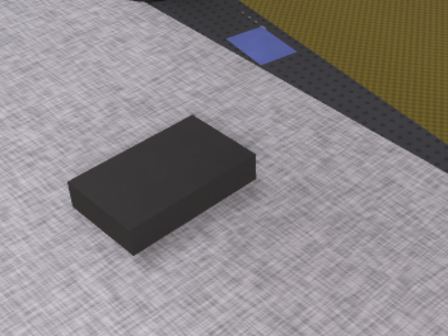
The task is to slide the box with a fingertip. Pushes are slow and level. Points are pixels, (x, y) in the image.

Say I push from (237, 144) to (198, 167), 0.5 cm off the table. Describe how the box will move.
It slides along with almost no turn.
